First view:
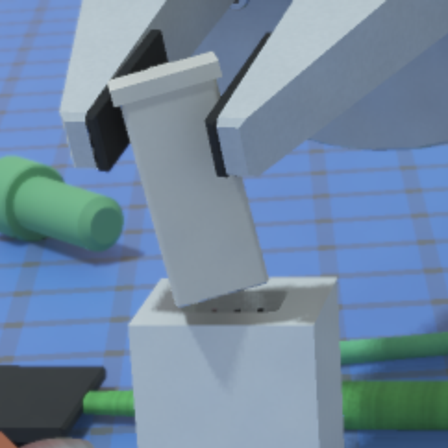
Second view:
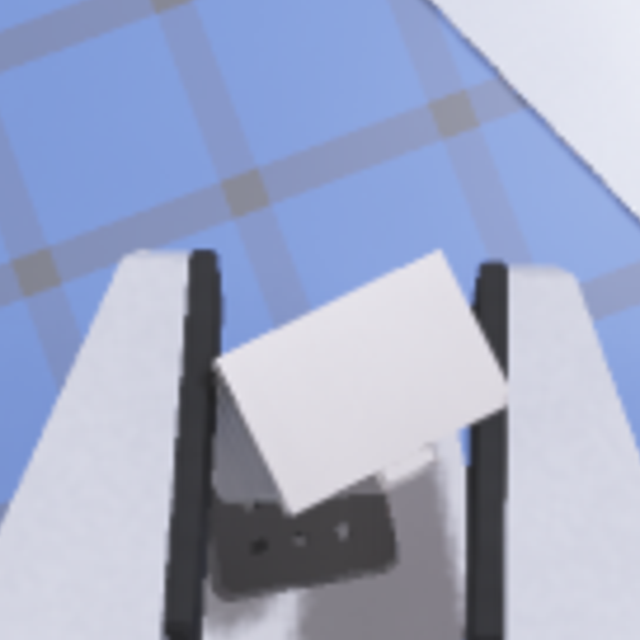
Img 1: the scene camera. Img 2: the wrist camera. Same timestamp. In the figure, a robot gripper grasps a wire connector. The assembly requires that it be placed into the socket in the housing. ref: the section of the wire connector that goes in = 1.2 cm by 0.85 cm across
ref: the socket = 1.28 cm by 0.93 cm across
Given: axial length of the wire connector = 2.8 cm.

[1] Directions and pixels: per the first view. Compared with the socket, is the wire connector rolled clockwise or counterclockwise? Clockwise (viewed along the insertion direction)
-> counterclockwise
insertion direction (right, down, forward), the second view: [0.02, 0.11, 0.99]
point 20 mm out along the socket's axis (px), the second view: [286, 525]
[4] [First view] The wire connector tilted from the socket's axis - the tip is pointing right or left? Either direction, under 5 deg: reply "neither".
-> right
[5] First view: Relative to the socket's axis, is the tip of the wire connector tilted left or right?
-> right
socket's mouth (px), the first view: [234, 300]
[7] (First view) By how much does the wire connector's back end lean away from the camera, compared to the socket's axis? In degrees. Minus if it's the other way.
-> 3
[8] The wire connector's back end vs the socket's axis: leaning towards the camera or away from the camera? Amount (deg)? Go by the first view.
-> away, 3 deg
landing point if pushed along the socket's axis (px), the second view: [277, 409]
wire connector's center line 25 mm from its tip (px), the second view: [354, 383]
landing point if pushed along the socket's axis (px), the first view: [222, 318]
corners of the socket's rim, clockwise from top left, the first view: [193, 290], [289, 290], [277, 312], [179, 312]
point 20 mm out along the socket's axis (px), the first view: [225, 148]
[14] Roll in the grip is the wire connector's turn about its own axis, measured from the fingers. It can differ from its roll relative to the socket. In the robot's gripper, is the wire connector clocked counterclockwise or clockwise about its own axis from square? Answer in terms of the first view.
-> counterclockwise
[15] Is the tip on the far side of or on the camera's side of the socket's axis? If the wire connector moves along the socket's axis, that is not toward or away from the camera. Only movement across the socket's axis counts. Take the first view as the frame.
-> camera's side
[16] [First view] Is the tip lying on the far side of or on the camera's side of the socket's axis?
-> camera's side
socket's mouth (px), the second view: [295, 519]
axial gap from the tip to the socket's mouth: 4.0 mm
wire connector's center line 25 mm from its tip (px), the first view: [168, 95]
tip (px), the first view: [220, 288]
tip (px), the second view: [275, 408]
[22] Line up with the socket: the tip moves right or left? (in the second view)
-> right
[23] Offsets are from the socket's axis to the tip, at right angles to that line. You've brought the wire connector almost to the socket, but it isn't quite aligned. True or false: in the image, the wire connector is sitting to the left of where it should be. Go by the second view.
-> True
